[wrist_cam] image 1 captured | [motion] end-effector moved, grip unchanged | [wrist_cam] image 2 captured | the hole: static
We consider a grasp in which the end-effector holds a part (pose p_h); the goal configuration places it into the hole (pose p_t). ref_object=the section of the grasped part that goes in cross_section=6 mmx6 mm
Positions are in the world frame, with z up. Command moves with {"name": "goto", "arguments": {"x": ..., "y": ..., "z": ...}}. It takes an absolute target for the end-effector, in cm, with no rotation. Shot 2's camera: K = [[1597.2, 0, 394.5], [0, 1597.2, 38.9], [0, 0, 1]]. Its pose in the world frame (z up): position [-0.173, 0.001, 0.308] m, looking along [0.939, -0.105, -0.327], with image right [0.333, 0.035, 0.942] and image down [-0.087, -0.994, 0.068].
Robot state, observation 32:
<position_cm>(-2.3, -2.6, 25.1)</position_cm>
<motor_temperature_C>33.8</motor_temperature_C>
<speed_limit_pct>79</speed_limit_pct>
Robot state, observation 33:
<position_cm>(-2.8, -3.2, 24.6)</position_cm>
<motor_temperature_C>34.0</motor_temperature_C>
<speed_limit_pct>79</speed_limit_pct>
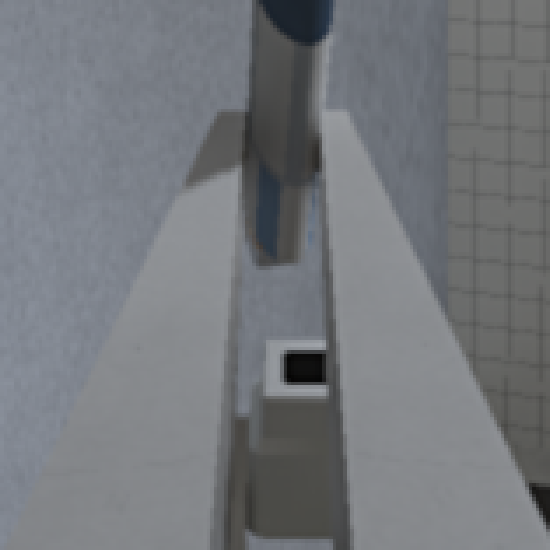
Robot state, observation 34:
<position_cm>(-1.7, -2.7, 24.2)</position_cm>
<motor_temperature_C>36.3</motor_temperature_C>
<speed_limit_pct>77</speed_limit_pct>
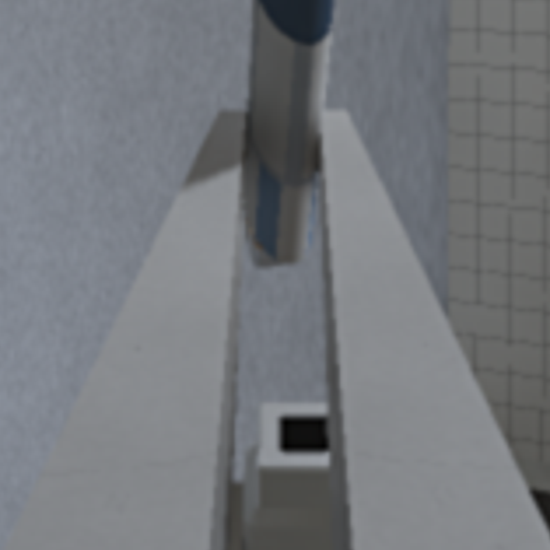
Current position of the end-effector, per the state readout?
(-1.7, -2.7, 24.2)

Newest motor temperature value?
36.3 C

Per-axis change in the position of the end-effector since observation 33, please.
(1.1, 0.5, -0.4)

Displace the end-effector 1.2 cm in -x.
{"name": "goto", "arguments": {"x": -2.9, "y": -2.7, "z": 24.2}}
